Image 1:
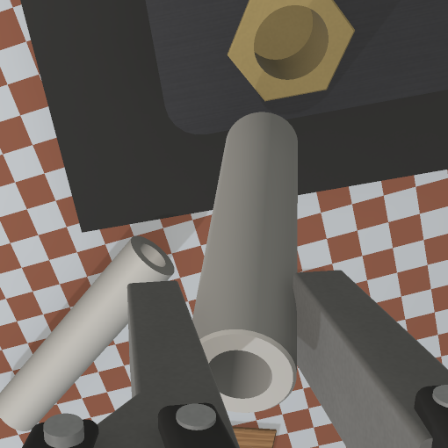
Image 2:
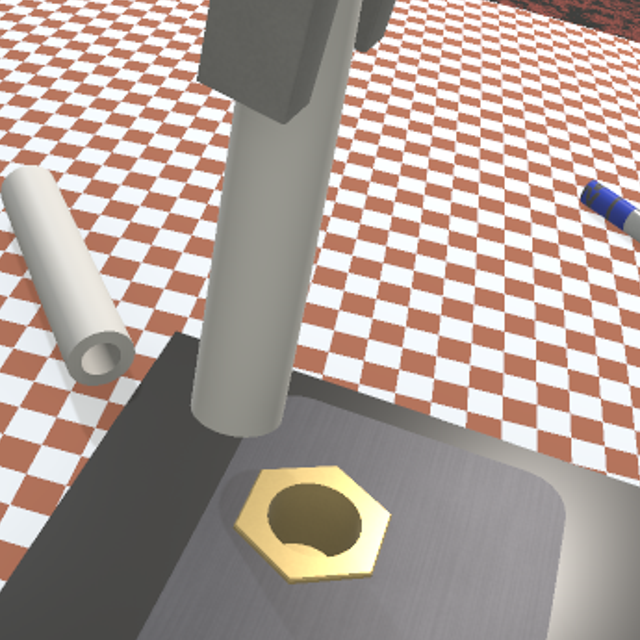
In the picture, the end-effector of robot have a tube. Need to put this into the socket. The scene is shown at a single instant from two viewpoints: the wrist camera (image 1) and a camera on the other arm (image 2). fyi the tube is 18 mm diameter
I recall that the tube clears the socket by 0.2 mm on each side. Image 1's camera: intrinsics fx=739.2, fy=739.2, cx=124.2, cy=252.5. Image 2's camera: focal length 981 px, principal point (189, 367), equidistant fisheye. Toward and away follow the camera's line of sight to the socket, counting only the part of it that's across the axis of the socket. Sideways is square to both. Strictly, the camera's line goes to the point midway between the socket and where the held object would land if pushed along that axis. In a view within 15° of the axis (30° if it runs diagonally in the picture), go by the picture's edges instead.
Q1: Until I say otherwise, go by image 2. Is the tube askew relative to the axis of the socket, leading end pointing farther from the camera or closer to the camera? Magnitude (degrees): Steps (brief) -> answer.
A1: If it were straight, the tube would be seen about 47° from end-on
It's seen about 58° from end-on
Its back end leans 58 - 47 = 11° farther from the camera, so its leading end points closer to the camera
Answer: 11 degrees closer
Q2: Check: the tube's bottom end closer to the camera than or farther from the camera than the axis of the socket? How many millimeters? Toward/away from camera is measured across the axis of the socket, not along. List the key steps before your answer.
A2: Image 2: leading end at (236, 410), socket at (315, 519)
Image 1: leading end at (261, 145), socket at (291, 43)
Let g be the gap along the axis, d the offset away from image 2's camera, and s the offset to the right in image 2
s ≈ -19.4 mm
In image 2 it looks 15.9 mm out along the axis: 0.66 g + 0.75 d + 0.06 s = 15.9
In image 1 it looks -19.7 mm across the axis (right is positive): -0.95 d + 0.32 s = -19.7
Solving: g = 9.7 mm, d = 14.2 mm
Answer: 14.2 mm farther
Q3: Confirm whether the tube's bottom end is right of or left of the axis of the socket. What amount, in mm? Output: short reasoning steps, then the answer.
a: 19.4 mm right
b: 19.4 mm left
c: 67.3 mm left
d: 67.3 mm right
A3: Leading end at (236, 410), socket at (315, 519)
Gap along the axis ≈ 9.6 mm
Pushed straight in, it lands at (230, 445)
Its miss has a component of 99.4 px left
Scale that way ≈ 5.13 px/mm
Offset = 99.4 / 5.13 = 19.4 mm
Answer: b
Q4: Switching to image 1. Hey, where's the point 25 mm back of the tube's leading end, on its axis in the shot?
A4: (256, 193)
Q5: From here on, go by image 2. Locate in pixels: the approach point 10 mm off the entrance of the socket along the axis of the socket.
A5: (325, 484)
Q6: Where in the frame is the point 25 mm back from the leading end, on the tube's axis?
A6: (256, 295)
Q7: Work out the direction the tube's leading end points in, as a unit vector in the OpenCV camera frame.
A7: [-0.12, 0.85, 0.50]
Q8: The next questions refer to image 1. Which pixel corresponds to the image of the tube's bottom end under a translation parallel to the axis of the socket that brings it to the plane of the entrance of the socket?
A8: (256, 131)
